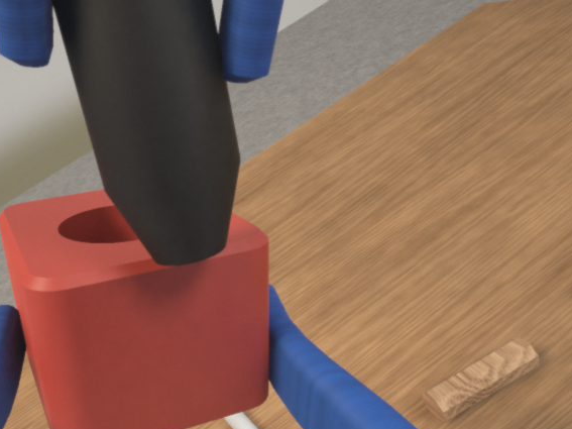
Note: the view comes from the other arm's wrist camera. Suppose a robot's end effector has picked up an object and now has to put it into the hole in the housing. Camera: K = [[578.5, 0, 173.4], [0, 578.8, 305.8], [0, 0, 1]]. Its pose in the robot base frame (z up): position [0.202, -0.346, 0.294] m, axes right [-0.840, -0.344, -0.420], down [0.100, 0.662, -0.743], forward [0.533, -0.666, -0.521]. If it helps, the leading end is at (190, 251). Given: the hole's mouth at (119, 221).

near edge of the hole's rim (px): (118, 242)
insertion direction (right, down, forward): [0.07, 0.89, 0.44]
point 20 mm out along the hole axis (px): (109, 135)
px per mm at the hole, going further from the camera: 1.3
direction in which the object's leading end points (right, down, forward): [0.23, 0.90, 0.38]
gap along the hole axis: 2.9 mm
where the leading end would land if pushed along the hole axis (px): (190, 266)
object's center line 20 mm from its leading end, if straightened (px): (183, 142)
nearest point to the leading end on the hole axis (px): (117, 209)
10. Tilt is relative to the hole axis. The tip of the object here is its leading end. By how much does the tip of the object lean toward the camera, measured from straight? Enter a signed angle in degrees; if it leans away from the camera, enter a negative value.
3.8°
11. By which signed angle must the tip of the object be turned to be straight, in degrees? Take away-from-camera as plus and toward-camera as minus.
+3.8°
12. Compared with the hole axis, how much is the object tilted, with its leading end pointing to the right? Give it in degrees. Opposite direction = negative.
+8.7
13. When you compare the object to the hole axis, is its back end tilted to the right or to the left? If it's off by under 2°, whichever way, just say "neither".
left
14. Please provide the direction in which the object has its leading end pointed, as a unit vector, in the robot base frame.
[0.10, 0.26, -0.96]
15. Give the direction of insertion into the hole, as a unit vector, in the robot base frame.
[0.27, 0.27, -0.92]
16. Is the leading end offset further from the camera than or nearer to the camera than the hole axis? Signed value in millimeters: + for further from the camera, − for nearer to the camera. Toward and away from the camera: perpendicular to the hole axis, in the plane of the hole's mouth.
-31.4
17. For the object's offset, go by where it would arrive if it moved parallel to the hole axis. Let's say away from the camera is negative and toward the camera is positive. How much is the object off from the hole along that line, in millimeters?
+31.4 mm
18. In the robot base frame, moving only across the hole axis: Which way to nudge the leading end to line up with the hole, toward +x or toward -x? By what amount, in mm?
+x, 27.1 mm
